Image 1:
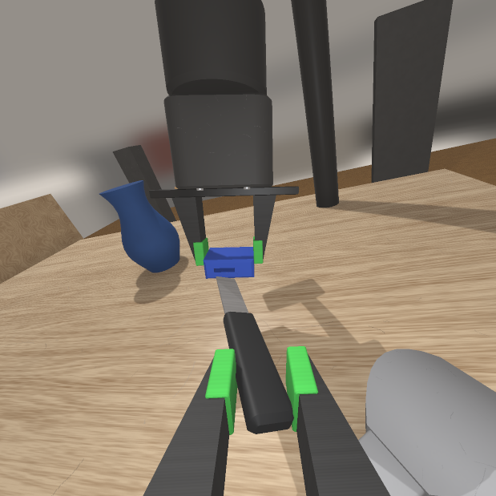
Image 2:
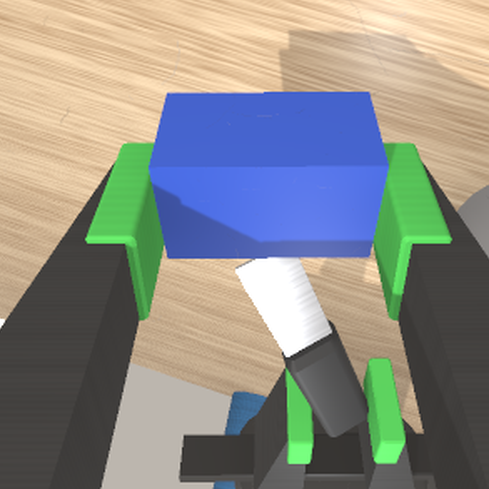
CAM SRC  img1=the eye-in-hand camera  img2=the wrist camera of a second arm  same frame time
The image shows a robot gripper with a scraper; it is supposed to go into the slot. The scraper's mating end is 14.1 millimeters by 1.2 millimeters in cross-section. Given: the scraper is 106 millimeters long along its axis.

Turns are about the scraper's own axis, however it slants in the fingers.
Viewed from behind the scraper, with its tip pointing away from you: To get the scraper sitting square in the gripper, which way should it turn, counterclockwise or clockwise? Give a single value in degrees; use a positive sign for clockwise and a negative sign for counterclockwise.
-18
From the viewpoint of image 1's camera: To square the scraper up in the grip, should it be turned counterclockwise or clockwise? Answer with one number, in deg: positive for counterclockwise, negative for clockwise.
18
